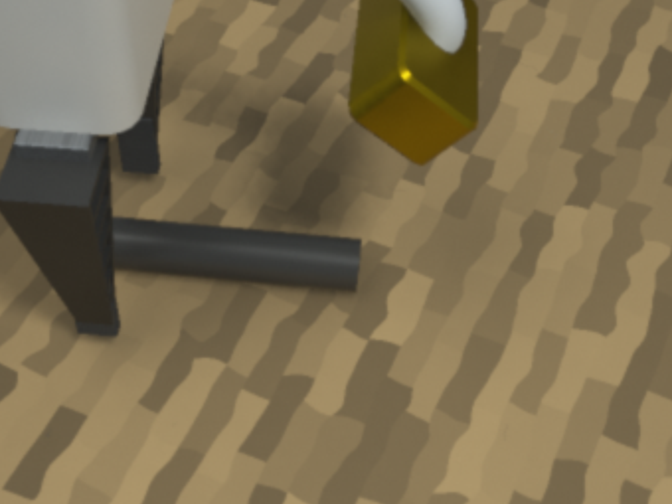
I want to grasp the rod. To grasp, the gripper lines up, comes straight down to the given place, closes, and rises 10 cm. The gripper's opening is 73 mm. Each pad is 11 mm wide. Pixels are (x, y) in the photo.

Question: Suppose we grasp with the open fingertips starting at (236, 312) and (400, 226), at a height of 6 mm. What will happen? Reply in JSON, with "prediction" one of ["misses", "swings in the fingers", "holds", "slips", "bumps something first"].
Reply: {"prediction": "holds"}
